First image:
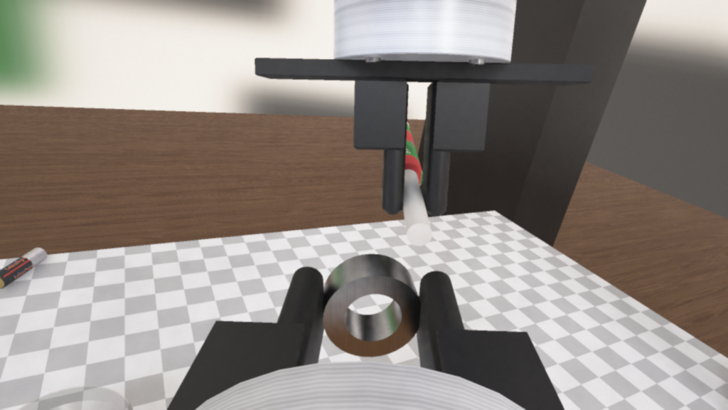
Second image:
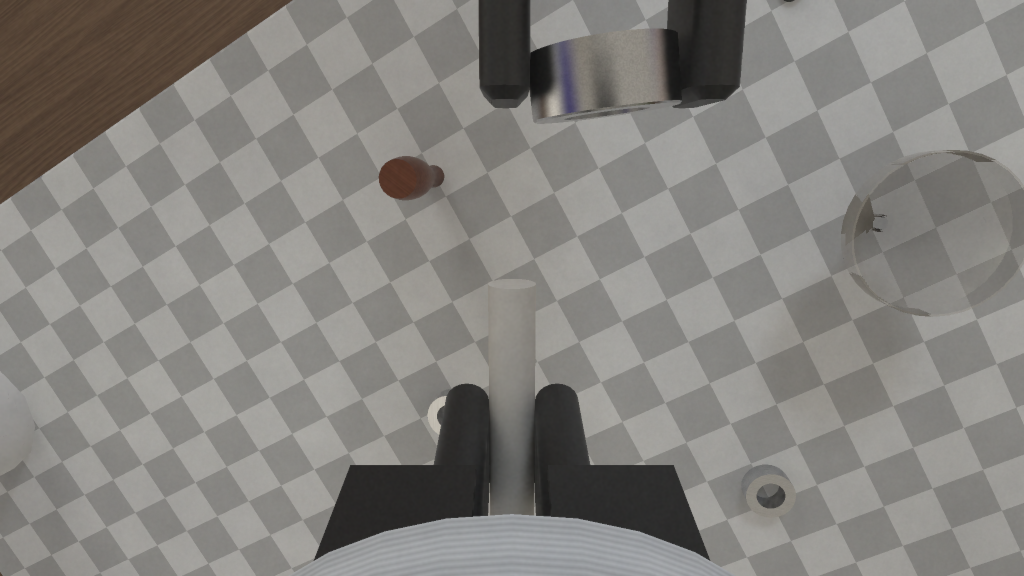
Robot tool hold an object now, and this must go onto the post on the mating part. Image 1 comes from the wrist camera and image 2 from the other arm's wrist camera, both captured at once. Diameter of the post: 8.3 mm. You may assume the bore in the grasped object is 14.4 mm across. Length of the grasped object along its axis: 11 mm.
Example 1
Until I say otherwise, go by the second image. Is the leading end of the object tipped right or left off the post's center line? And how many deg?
Right, 7°
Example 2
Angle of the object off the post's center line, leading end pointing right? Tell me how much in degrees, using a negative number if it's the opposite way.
+7
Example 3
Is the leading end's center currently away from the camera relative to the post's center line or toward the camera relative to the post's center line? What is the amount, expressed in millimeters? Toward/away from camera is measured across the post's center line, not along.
Away, 4.8 mm
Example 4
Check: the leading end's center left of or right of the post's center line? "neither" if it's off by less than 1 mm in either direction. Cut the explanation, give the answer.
Right
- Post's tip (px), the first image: (419, 234)
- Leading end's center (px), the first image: (368, 293)
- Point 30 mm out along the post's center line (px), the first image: (429, 286)
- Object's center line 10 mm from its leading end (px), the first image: (373, 316)
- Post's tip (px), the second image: (511, 283)
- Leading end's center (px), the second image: (606, 113)
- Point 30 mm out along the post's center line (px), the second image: (511, 103)
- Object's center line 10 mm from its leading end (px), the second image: (600, 51)
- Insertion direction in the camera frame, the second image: [0.00, 0.98, 0.22]
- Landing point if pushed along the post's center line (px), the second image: (600, 279)
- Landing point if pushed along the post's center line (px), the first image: (370, 243)
